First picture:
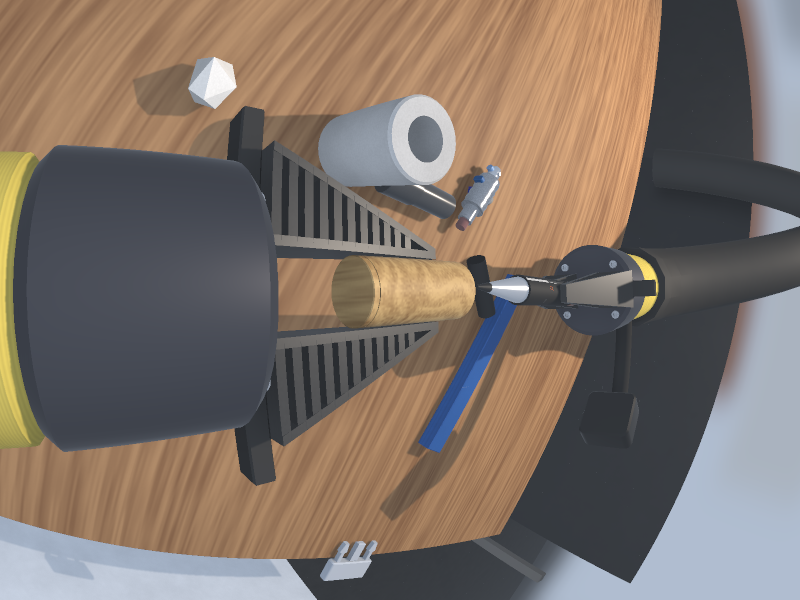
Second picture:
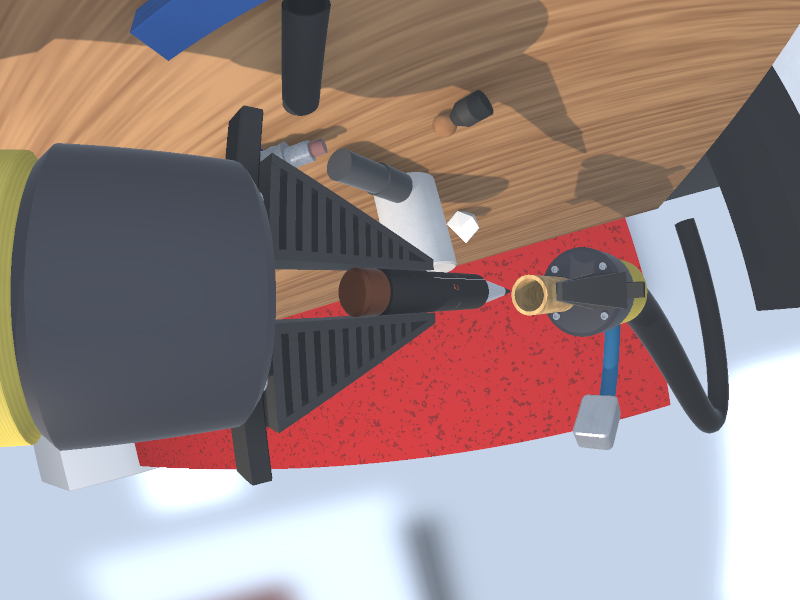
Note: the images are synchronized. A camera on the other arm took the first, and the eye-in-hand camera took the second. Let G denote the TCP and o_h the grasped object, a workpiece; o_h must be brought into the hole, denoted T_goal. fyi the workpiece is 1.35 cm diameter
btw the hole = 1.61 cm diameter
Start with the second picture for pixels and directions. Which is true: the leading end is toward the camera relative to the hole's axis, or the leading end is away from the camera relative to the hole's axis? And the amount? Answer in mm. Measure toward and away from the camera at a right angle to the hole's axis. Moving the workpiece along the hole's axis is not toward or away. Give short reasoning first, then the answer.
The second picture: leading end at (509,291), hole at (529,295)
The first picture: leading end at (476,286), hole at (452,290)
Let g be the gap along the axis, d the offset away from the second picture's camera, and s the offset downward in the second picture
s ≈ -1.9 mm
In the second picture it looks 9.0 mm out along the axis: 0.45 g + 0.89 d + 0.01 s = 9.0
In the first picture it looks 9.4 mm out along the axis: 0.64 g - 0.04 d + 0.77 s = 9.4
Solving: g = 17.1 mm, d = 1.5 mm
=> 1.5 mm away

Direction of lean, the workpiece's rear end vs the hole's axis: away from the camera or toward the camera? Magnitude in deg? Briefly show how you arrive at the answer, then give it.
Leading end at (509,291)
50 mm back along its center line: (444,291)
If it were straight, that would be at (439,291)
The difference has a component of 5.0 px toward the camera
At about 2.21 px/mm, that's 5.0 / 2.21 = 2.3 mm
Its rear end leans asin(2.3 / 50) = 3° that way, so its leading end points away from the camera
=> 3° toward

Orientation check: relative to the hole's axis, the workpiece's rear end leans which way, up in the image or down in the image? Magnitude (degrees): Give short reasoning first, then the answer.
Leading end at (509,291)
50 mm back along its center line: (444,291)
If it were straight, that would be at (439,291)
The difference has a component of 0.1 px down in the image
At about 2.86 px/mm, that's 0.1 / 2.86 = 0.0 mm
Its rear end leans asin(0.0 / 50) = 0° that way
=> 0°
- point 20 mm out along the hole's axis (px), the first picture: (485,290)
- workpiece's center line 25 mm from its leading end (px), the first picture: (511,289)
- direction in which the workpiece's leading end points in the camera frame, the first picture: [-0.73, -0.02, -0.68]
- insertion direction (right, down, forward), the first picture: [-0.73, 0.03, -0.68]
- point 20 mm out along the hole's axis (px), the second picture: (509,295)
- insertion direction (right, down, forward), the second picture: [0.71, -0.02, 0.70]
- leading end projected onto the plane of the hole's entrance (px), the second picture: (526,291)
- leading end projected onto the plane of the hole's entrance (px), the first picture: (447,286)
